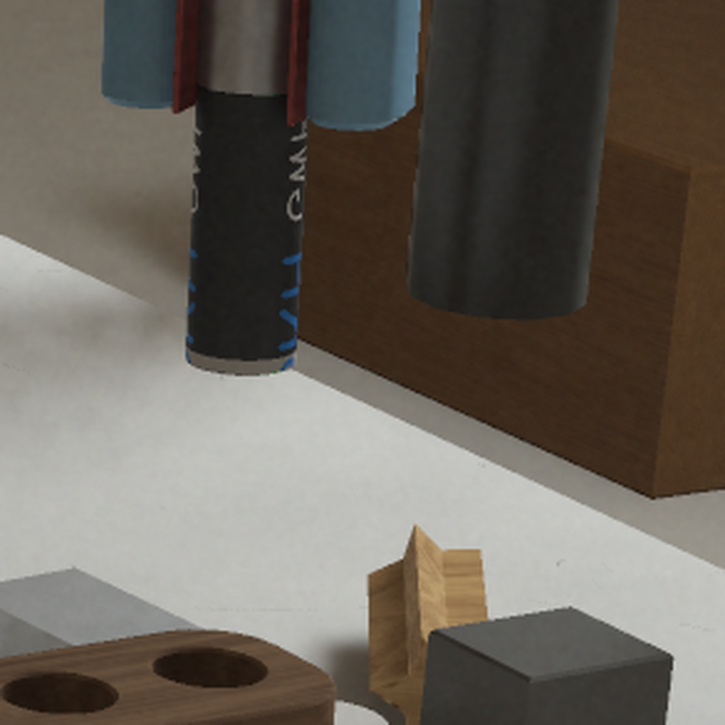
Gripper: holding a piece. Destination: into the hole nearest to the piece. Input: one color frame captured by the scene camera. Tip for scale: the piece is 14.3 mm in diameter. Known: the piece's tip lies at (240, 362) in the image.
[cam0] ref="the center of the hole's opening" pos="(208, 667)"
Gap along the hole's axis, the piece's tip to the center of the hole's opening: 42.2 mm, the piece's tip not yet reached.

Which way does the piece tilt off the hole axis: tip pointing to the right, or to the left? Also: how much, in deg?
Right, 2°
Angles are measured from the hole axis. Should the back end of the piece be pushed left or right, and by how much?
Right, 2°
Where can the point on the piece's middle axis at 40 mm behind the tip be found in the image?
(254, 55)
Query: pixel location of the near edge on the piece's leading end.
(239, 377)
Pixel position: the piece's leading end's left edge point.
(185, 360)
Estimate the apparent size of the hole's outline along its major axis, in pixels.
113 px
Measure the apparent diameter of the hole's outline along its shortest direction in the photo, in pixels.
38 px
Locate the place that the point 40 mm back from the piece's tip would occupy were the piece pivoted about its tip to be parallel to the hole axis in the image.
(265, 56)
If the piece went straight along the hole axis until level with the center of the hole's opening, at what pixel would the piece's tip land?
(215, 669)
